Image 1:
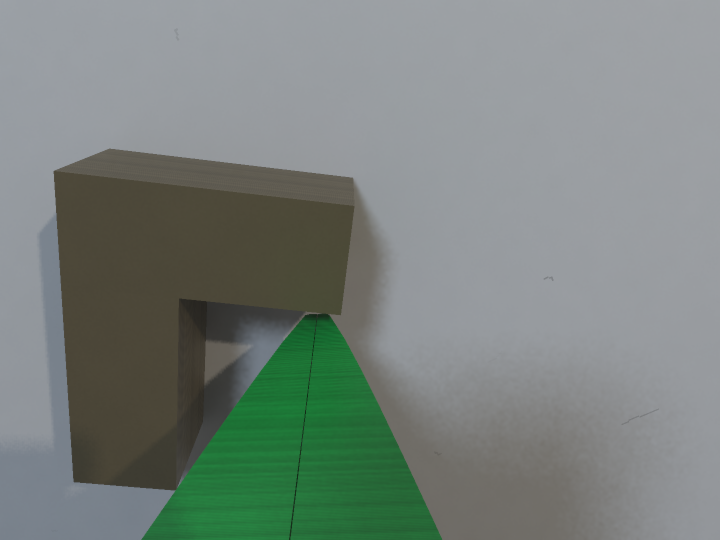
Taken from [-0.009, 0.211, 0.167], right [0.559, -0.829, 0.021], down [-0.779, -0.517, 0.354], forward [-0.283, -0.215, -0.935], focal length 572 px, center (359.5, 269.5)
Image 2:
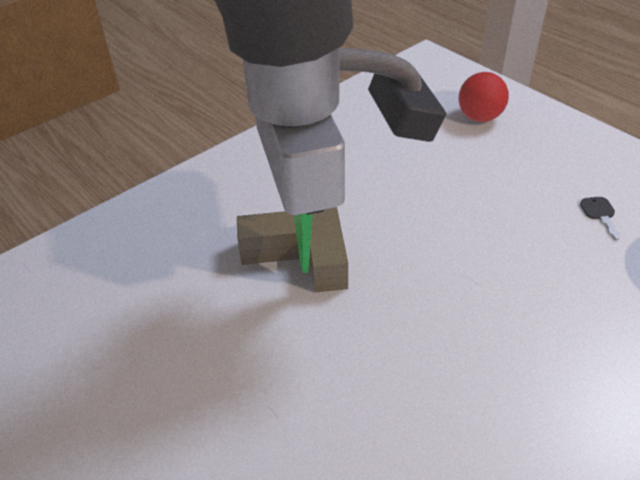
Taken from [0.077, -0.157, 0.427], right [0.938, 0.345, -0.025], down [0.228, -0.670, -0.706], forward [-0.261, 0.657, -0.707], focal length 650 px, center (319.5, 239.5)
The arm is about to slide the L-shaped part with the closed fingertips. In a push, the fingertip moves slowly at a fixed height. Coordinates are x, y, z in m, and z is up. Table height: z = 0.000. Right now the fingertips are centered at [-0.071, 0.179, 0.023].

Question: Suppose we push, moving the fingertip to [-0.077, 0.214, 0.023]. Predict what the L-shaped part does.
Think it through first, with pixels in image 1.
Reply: The push goes from [317, 319] to [198, 273].
In image 1, it goes mostly left.
The center of mass is at [182, 294]. Projected to the push's height, it's at [176, 302].
The push's line passes above the center of mass.
Pushing left, above the center of mass, turns it counterclockwise.
Answer: It slides, and turns counterclockwise by about 10° (seen from above).

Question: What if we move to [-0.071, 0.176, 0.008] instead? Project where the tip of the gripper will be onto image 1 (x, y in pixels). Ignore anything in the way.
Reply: [330, 304]

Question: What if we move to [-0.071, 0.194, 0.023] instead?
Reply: [272, 294]

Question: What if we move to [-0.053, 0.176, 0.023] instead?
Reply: [362, 275]
